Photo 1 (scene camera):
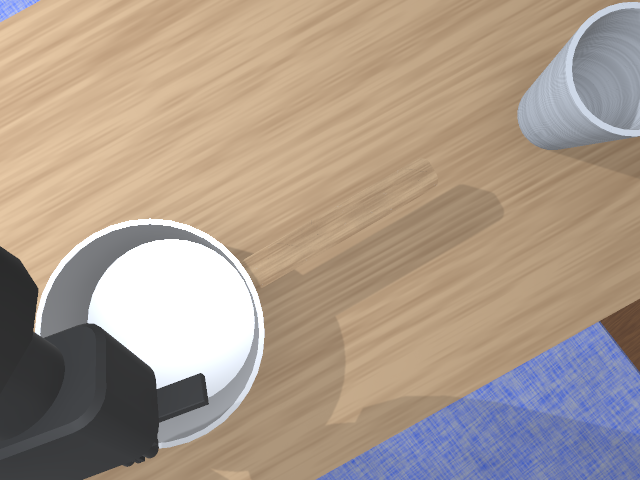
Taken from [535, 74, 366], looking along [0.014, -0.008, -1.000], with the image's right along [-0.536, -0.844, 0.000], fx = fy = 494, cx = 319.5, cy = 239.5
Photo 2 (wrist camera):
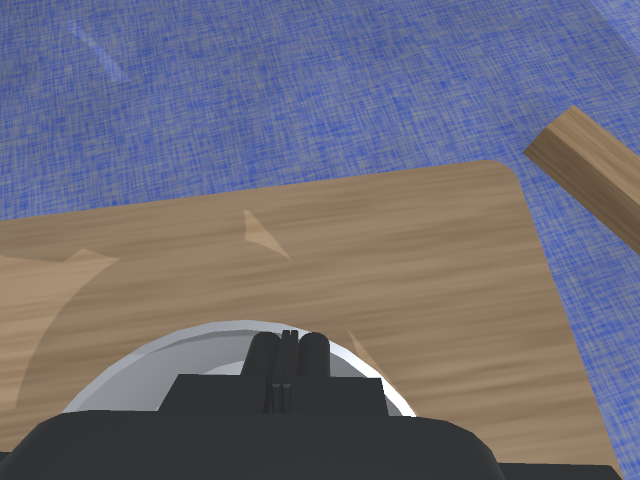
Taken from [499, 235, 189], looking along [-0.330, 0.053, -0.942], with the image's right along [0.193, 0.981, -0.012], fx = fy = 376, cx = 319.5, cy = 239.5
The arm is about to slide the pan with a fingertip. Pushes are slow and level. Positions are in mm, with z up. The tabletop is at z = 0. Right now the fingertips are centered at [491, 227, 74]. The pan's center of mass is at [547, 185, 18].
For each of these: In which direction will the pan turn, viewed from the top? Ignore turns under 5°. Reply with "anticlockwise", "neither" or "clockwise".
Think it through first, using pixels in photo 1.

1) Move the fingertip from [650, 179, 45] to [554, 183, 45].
Center of mass: [177, 318]
Path: [89, 185] to [163, 313]
Looking along the push, its line passes 2 mm left of the center of mass.
That leaves almost no lever to turn it.
Answer: neither
